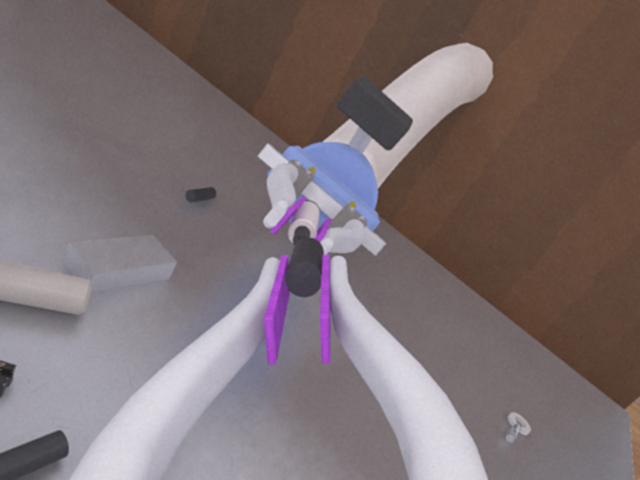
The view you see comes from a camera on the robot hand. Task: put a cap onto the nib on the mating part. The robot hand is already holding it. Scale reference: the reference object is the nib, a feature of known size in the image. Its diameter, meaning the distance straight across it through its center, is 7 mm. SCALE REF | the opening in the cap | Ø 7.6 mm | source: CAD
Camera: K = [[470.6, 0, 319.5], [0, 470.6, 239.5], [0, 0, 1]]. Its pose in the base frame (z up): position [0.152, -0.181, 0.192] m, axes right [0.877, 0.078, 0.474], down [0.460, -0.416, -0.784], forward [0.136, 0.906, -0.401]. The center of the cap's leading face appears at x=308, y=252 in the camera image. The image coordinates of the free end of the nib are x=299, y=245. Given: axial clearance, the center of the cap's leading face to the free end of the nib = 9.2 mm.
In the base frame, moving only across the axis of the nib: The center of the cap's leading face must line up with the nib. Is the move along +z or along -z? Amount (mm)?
-z, 2.0 mm
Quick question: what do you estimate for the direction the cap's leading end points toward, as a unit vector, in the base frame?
[0.04, 0.98, -0.17]
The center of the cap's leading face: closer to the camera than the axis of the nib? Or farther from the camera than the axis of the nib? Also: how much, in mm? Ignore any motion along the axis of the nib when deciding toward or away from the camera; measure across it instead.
closer, 1.0 mm
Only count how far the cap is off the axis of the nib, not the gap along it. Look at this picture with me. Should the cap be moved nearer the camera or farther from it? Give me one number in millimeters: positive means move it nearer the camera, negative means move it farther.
-1.0 mm
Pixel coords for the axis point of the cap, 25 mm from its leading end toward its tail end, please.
x=304, y=274
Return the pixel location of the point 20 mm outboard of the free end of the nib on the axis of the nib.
x=295, y=261
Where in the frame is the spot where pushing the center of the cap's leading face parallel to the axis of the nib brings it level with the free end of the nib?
x=309, y=245
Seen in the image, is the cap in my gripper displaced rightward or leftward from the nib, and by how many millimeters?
Rightward, 3.9 mm
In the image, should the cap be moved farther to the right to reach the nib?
No
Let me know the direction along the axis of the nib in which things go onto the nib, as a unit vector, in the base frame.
[0.04, 0.98, -0.17]
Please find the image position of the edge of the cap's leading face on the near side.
x=311, y=237
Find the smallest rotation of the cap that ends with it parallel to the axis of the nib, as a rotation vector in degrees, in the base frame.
[0, 0, 0]
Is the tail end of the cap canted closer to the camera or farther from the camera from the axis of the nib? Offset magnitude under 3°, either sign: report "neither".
neither
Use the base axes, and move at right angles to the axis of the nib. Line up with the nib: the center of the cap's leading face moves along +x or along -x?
-x
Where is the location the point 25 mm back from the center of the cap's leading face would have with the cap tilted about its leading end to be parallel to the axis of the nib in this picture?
x=304, y=274
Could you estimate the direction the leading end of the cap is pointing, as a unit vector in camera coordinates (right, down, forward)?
[0.03, -0.26, 0.97]
